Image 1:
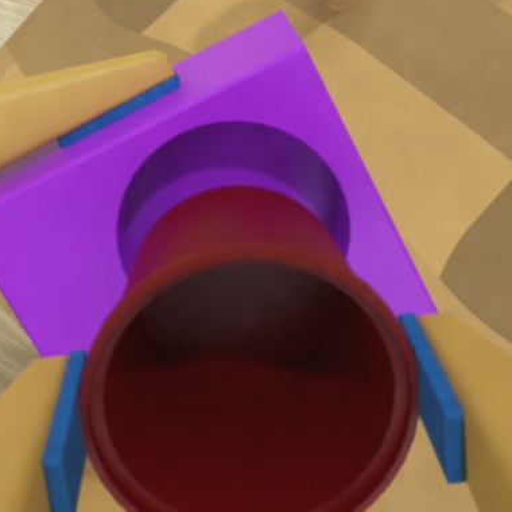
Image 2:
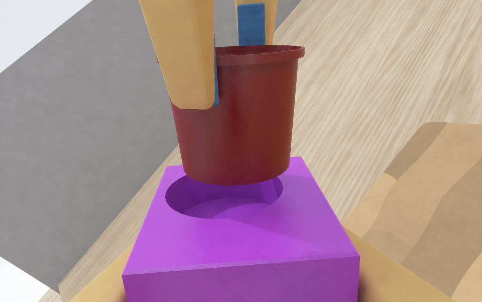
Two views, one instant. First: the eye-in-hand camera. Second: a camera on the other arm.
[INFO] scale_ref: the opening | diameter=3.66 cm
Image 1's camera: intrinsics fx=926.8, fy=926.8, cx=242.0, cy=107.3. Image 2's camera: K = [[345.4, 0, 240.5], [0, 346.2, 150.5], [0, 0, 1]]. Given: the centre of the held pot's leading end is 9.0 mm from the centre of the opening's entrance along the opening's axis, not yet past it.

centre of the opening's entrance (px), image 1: (234, 234)
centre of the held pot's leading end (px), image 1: (238, 286)
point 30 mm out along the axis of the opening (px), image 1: (242, 321)
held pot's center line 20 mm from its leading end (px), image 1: (245, 354)
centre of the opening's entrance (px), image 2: (224, 188)
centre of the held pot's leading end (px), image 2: (236, 162)
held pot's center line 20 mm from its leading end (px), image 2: (233, 96)
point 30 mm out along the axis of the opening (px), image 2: (216, 92)
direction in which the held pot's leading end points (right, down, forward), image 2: [0.04, 0.94, 0.34]
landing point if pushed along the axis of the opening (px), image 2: (238, 189)
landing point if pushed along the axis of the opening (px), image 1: (235, 262)
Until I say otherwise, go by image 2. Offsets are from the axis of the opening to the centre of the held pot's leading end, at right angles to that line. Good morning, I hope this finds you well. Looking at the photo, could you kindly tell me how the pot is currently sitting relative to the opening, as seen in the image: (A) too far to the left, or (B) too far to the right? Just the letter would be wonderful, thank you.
B
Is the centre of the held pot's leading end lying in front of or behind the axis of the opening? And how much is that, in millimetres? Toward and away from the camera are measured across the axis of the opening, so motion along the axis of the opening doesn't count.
in front, 2.0 mm
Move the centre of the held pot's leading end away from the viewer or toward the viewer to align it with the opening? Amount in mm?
away, 2.0 mm
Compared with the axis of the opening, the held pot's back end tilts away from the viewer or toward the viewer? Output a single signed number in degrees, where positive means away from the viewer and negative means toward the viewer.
0.0
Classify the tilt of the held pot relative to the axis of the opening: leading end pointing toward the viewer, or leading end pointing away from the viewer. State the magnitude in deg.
0.0 degrees
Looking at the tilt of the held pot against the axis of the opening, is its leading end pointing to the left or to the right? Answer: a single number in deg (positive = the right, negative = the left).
-1.0
